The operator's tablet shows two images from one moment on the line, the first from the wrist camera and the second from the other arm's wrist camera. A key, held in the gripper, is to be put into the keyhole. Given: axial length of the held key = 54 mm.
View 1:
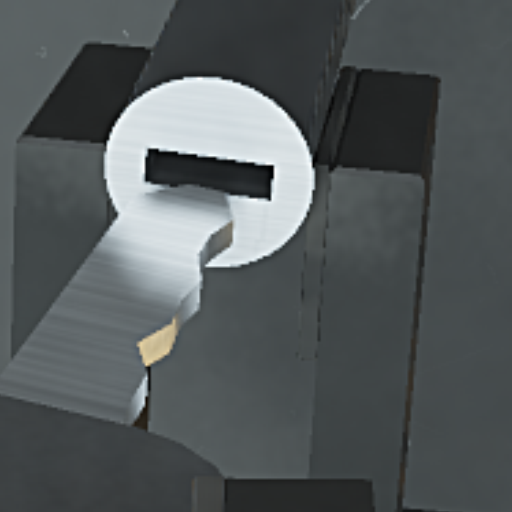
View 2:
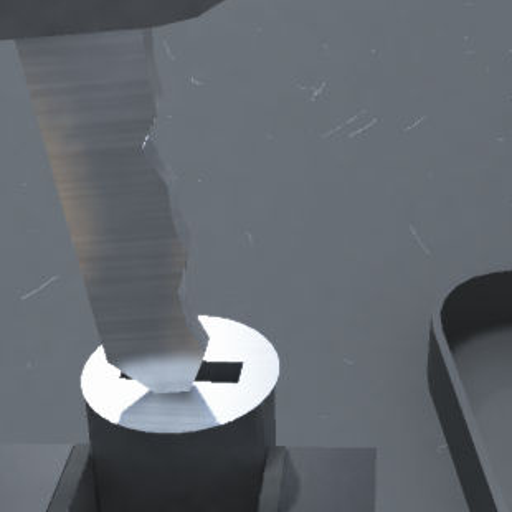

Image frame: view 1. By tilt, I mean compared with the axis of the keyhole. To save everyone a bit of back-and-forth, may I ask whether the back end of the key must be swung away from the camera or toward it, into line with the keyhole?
Toward

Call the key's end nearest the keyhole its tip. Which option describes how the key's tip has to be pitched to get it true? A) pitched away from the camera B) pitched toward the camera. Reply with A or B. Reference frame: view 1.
A

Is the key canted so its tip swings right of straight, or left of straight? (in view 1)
Right

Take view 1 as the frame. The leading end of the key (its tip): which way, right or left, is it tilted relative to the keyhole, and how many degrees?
Right, 8°

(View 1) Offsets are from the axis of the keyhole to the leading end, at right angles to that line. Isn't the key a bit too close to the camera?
No

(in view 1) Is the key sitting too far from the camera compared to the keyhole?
Yes
